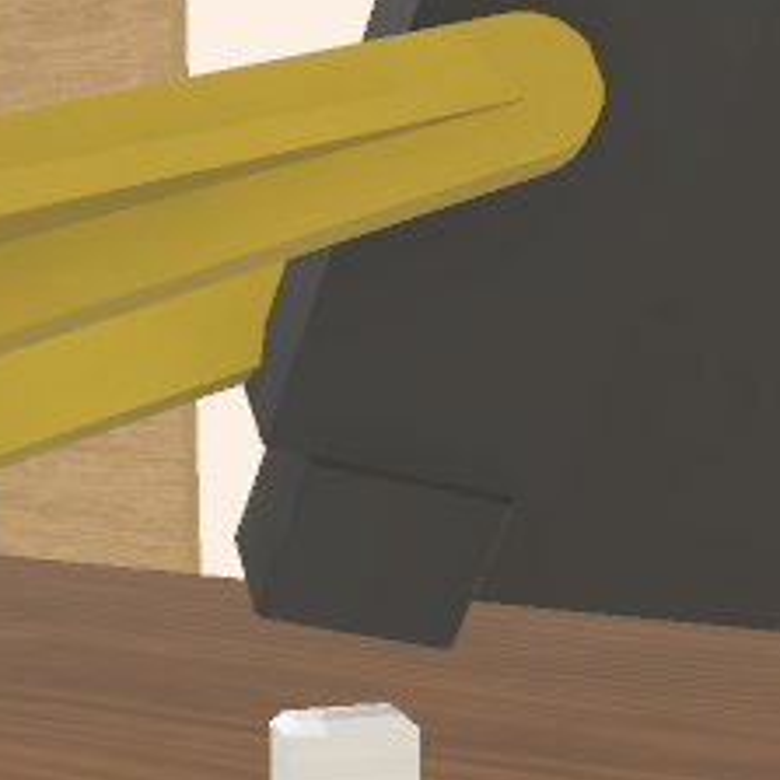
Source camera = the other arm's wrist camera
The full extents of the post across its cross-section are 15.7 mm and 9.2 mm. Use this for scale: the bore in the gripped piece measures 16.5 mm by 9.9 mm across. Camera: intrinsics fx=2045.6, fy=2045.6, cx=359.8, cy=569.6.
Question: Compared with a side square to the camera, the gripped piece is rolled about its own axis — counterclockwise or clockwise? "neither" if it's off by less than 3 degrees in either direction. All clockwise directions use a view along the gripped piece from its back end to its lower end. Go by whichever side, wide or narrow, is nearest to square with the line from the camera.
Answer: Counterclockwise
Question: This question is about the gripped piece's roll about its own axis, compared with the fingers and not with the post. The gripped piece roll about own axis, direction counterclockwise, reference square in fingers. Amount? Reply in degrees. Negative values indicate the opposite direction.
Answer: 20
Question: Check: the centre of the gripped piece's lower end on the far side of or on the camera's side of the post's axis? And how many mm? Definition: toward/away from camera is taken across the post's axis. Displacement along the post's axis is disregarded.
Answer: Camera's side, 2.2 mm
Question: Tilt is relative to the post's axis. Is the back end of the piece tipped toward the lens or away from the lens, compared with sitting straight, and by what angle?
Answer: Toward the lens, 21°
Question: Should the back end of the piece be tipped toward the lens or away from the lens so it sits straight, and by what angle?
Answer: Away from the lens, 21°
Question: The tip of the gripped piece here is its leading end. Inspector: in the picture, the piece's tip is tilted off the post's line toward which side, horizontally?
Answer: Left
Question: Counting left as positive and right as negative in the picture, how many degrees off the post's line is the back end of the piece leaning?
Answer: -19°
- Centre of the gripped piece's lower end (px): [341, 593]
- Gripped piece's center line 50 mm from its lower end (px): [494, 199]
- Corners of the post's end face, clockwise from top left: [284, 710], [388, 703], [403, 714], [297, 722]
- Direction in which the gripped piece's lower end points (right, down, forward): [-0.32, 0.82, 0.47]
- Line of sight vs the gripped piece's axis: 61 degrees
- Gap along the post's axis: 14.6 mm
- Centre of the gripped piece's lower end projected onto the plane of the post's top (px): [343, 716]
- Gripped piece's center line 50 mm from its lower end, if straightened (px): [335, 151]
